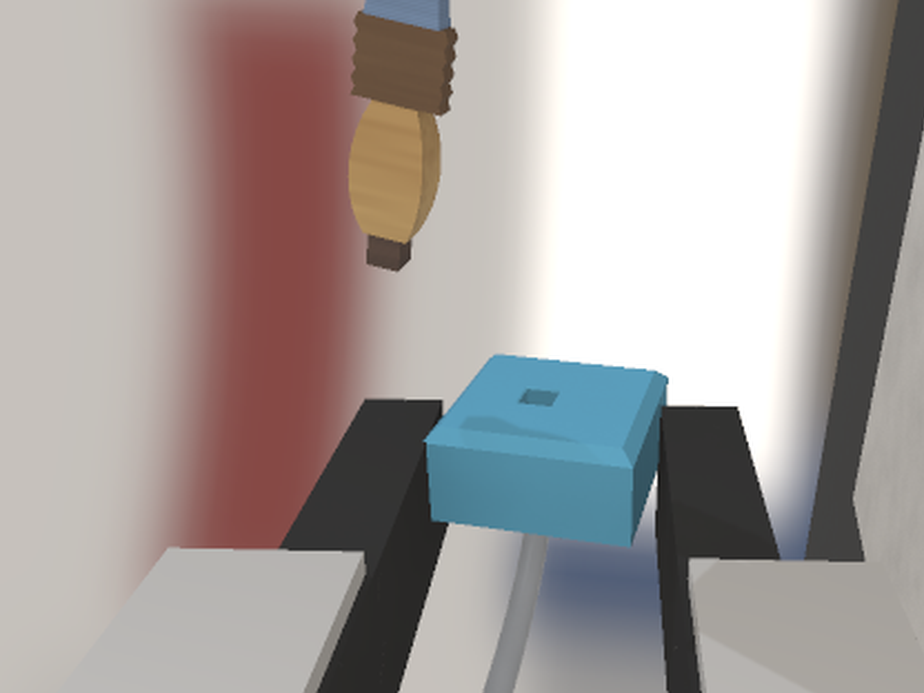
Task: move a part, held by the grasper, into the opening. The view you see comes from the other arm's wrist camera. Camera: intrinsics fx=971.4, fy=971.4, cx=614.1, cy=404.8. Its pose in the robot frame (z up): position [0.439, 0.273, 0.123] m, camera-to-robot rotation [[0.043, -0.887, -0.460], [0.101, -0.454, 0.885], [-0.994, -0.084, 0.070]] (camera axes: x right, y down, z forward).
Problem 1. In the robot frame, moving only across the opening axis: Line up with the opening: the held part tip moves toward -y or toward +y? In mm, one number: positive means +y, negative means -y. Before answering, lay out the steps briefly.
Move to the right ≈ 22.3 mm, along [0.03, 0.26, -0.97]
Move away from the viewer ≈ -8.7 mm, along [-0.01, 0.97, 0.26]
y: 22.3 × 0.26 + -8.7 × 0.97 = -2.6 mm
Answer: -2.6
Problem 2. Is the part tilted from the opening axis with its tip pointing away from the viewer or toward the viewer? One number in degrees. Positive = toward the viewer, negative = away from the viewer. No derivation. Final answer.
-5
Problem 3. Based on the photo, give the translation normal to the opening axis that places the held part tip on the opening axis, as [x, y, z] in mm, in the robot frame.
[0.7, -2.6, -23.8]
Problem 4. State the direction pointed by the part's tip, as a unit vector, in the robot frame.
[-0.99, 0.04, 0.15]
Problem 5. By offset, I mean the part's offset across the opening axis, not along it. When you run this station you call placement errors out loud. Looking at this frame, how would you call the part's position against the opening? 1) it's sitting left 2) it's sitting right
1
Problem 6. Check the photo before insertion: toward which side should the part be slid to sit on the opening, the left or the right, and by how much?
The right, 22.3 mm
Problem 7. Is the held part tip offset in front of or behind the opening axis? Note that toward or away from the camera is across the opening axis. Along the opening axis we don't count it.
behind
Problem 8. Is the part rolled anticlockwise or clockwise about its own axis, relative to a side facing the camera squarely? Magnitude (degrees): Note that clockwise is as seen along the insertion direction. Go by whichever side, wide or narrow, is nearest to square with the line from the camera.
Can't tell exactly from this view: somewhere between 37° clockwise and 6° clockwise. I'd look again from closer, or from another side.
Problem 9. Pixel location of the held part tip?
(388, 262)
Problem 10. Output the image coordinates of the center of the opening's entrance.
(538, 396)
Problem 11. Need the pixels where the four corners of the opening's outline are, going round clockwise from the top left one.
(527, 387), (559, 391), (550, 405), (517, 402)
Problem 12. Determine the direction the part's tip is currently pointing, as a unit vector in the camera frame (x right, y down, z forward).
[-0.19, 0.85, 0.50]
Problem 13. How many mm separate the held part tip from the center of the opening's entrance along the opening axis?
20.6 mm
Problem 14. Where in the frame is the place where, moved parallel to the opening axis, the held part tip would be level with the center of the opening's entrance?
(399, 381)
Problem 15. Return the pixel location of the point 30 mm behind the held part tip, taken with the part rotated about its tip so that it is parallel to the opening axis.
(368, 61)
